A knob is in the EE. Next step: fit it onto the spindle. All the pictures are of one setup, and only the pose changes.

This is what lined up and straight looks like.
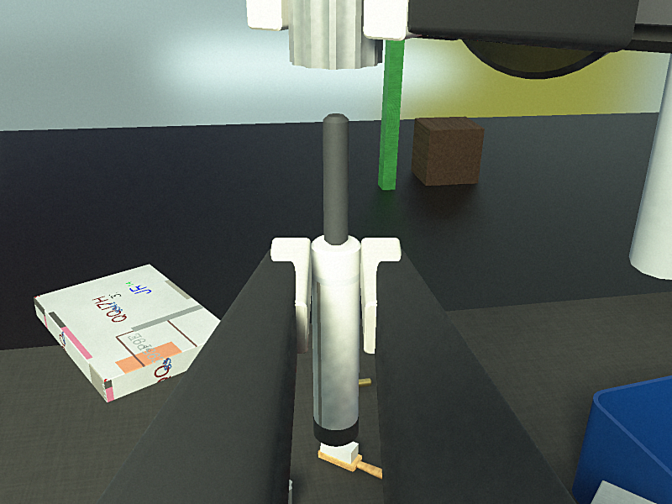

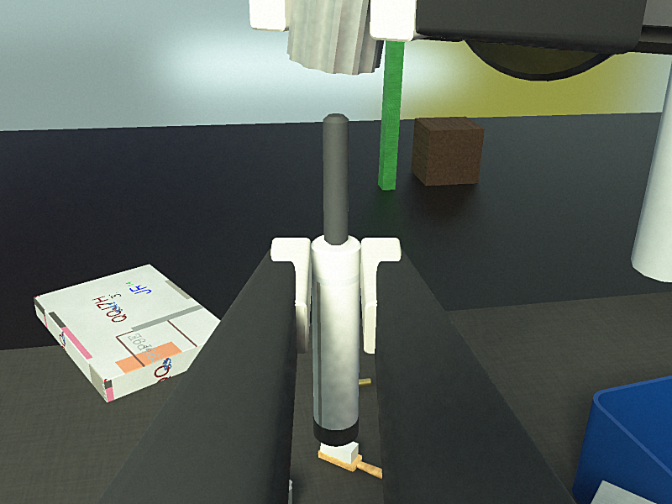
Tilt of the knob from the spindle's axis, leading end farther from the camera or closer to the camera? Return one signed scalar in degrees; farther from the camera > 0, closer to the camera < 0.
7
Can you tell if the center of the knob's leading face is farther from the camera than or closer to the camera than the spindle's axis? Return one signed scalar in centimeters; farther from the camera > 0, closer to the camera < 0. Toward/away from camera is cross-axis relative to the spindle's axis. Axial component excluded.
-0.10
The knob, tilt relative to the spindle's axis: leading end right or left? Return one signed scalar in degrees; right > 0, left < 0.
-8
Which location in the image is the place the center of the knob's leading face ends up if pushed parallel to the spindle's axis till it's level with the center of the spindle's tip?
[333, 116]
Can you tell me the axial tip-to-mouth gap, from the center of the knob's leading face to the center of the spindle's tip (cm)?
1.14 cm

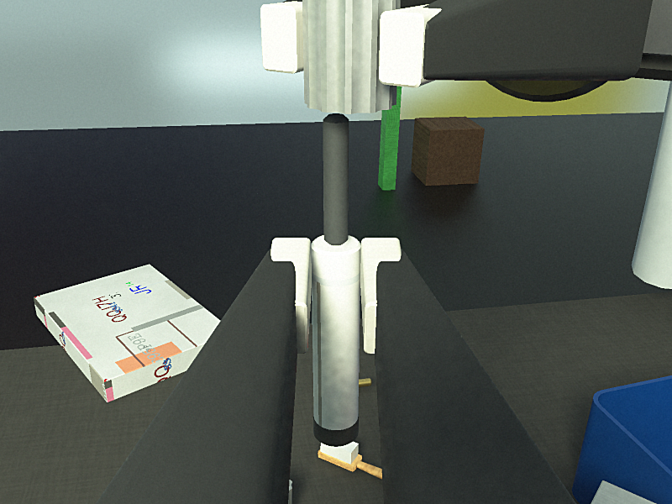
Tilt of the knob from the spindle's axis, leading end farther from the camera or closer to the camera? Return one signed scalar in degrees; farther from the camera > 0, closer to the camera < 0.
0
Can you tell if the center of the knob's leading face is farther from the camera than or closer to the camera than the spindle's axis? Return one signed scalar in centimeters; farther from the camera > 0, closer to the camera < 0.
-0.20
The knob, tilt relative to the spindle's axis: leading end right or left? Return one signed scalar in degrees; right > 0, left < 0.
0
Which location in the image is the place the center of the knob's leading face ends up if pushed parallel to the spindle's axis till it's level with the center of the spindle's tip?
[350, 117]
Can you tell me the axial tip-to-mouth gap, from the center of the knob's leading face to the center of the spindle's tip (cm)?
0.29 cm

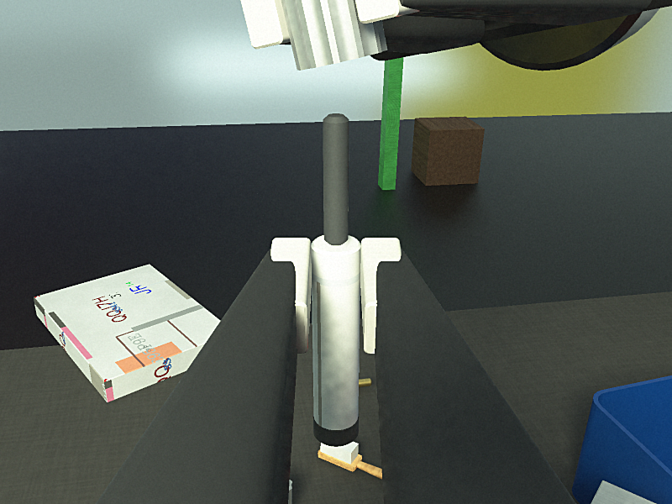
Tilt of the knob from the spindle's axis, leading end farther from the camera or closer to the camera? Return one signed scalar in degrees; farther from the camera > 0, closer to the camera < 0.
-7
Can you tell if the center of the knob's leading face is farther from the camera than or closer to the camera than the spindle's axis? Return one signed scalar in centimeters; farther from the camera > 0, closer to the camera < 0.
0.05
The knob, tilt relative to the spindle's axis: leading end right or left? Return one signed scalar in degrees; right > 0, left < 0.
12
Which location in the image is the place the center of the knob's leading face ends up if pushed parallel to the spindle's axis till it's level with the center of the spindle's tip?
[341, 114]
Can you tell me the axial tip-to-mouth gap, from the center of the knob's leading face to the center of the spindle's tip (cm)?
1.10 cm

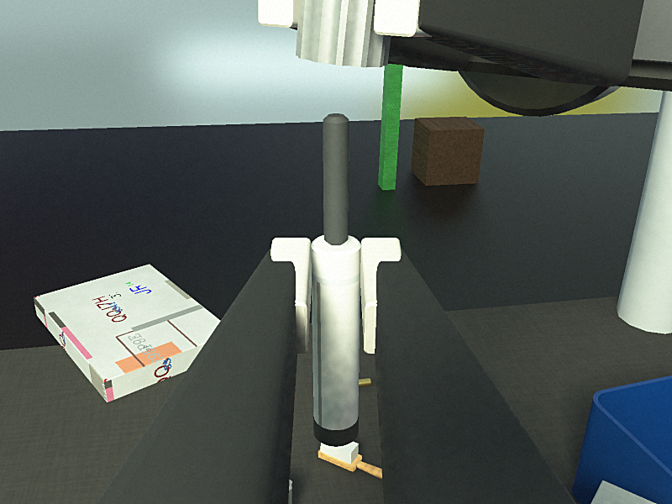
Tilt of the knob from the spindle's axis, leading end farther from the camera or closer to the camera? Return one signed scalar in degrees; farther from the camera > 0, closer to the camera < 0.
-3
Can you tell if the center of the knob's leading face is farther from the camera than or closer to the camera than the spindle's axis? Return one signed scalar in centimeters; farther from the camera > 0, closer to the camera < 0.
0.11
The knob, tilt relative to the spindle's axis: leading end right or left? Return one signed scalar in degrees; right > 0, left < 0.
-6
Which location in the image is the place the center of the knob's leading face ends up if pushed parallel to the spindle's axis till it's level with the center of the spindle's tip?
[341, 114]
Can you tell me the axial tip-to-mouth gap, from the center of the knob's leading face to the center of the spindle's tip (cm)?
1.09 cm
